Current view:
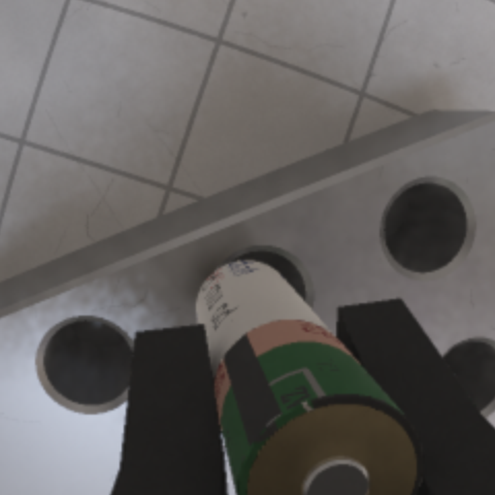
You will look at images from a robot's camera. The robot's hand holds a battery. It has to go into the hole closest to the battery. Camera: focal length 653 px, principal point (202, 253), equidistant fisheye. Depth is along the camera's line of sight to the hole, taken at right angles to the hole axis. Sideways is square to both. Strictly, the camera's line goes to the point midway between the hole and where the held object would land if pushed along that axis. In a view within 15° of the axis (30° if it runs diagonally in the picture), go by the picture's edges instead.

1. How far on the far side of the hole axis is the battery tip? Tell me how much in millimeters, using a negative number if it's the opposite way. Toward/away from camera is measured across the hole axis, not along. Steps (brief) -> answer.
Tip at (244, 308), hole at (260, 299)
Gap along the axis ≈ 7.4 mm
Pushed straight in, it lands at (240, 297)
Its miss has a component of 10.1 px to the near side
Scale that way ≈ 4.81 px/mm
Offset = 10.1 / 4.81 = 2.1 mm
Answer: -2.1
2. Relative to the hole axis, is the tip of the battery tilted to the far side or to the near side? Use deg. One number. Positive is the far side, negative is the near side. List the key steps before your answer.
Tip at (244, 308)
50 mm back along its center line: (301, 419)
If it were straight, that would be at (295, 434)
The difference has a component of 11.2 px to the near side
At about 7.48 px/mm, that's 11.2 / 7.48 = 1.5 mm
Its tail end leans asin(1.5 / 50) = 2° that way, so its tip points to the far side
Answer: +2
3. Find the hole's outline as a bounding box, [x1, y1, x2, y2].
[213, 252, 307, 343]
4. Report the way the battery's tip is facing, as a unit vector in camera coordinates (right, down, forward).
[-0.07, -0.17, 0.98]
